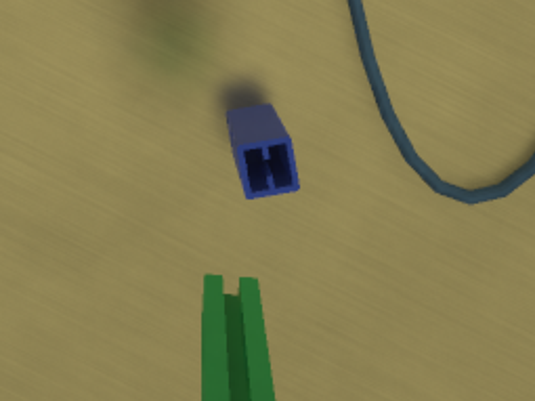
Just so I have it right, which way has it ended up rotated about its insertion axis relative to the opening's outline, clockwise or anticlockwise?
Clockwise
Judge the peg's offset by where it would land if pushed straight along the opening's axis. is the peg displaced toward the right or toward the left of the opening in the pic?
toward the left
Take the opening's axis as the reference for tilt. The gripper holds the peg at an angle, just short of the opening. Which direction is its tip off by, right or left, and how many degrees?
Right, 2.8 degrees
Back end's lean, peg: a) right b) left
b
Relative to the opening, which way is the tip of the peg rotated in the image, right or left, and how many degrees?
Right, 2.8 degrees
